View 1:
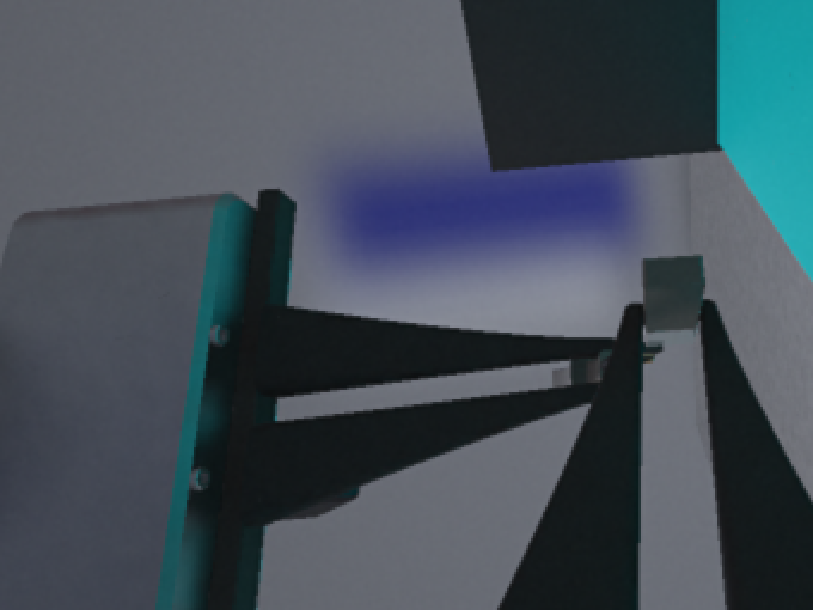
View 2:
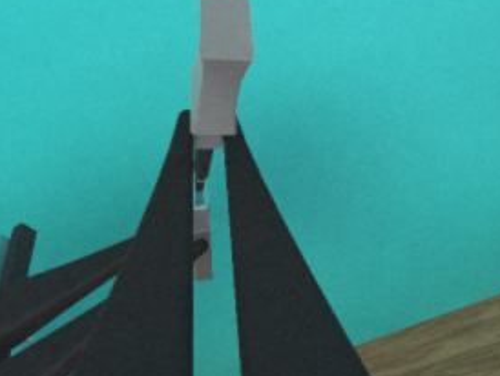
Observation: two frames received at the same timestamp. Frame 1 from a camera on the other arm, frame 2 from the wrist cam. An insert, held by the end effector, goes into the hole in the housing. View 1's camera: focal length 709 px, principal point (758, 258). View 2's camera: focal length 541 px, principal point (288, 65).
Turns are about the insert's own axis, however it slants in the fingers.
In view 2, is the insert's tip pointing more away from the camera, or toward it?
Away
